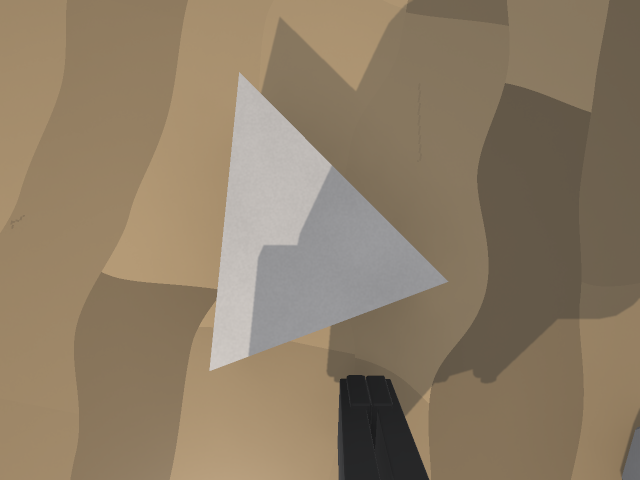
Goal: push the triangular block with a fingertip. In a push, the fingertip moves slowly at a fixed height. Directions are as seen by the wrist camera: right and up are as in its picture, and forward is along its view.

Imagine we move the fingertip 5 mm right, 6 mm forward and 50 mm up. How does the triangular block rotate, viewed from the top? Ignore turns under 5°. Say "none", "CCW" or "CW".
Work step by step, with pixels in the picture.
The push goes from [363, 411] to [376, 252].
In the picture, it goes mostly up.
The center of mass is at [300, 245].
The push's line passes right of the center of mass.
Pushing up, right of the center of mass, turns it counterclockwise.
Answer: CCW
